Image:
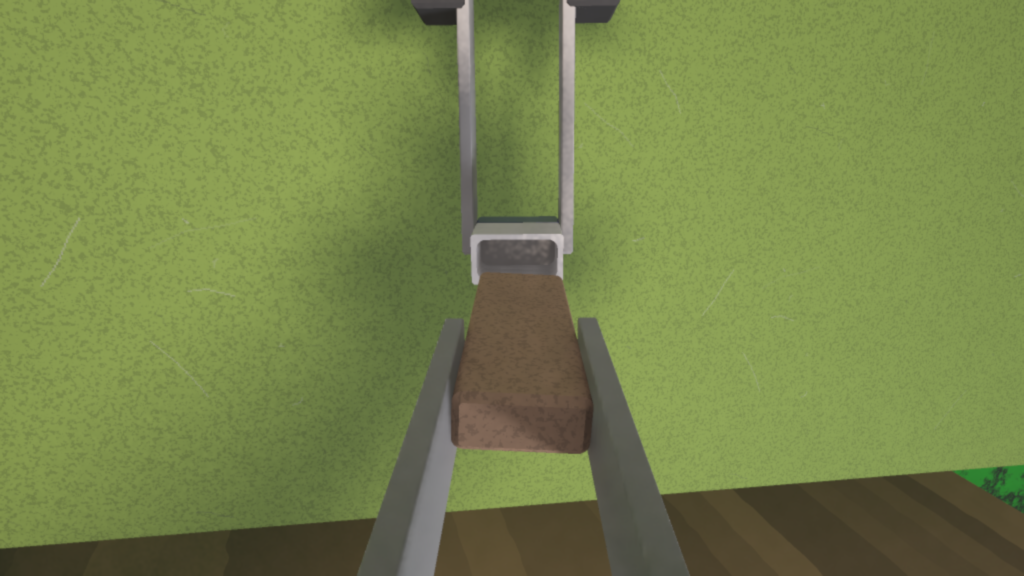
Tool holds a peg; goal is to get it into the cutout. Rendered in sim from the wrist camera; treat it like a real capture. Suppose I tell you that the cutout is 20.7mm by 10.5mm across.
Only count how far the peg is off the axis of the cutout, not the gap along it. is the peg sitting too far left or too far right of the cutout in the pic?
too far right
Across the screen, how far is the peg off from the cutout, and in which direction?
1.1 mm to the right
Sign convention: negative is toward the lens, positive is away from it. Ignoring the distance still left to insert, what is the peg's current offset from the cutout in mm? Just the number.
3.4
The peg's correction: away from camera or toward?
Toward the camera.
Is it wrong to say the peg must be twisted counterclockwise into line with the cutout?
No
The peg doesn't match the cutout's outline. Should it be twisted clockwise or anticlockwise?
anticlockwise
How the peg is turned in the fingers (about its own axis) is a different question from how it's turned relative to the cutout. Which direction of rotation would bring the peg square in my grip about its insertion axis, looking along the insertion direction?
Counterclockwise
